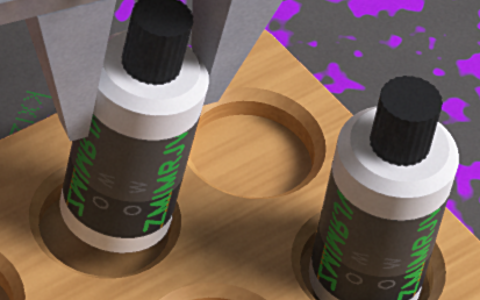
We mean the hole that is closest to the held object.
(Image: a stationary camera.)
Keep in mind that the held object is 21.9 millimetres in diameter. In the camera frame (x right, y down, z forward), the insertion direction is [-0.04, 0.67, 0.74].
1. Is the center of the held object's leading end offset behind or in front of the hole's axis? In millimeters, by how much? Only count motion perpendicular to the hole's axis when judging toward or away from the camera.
0 mm
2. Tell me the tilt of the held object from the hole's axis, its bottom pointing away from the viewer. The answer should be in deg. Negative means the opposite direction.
-3
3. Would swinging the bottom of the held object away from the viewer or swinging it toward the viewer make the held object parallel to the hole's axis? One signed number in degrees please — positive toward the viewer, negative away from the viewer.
-3
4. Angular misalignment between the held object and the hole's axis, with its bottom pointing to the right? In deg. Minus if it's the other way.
-6
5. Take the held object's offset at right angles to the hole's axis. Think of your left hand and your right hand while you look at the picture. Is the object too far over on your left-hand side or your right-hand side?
It's too far over on the right-hand side.
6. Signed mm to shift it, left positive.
2 mm
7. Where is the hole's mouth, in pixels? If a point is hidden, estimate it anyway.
(105, 216)
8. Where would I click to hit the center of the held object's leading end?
(113, 215)
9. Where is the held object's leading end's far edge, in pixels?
(116, 182)
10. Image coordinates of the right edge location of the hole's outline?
(171, 223)
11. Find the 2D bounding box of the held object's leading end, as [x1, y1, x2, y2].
[68, 181, 158, 251]
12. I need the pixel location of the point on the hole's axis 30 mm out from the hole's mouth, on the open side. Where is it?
(114, 115)
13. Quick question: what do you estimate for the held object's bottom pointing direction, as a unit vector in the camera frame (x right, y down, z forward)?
[-0.14, 0.69, 0.71]
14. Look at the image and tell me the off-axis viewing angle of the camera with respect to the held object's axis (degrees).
42
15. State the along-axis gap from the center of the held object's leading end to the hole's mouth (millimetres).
1
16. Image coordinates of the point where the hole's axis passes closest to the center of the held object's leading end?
(105, 213)
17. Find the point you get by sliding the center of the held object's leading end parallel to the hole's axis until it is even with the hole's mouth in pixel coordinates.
(113, 219)
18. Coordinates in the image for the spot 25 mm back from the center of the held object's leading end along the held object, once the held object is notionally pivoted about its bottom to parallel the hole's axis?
(121, 131)
